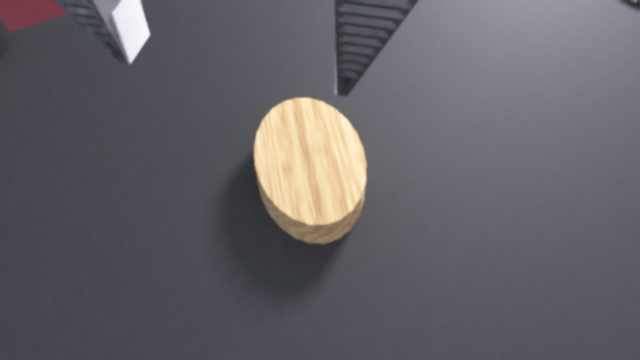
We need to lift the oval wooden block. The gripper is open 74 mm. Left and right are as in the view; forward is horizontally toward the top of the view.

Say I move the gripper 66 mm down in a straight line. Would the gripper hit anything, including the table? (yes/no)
no
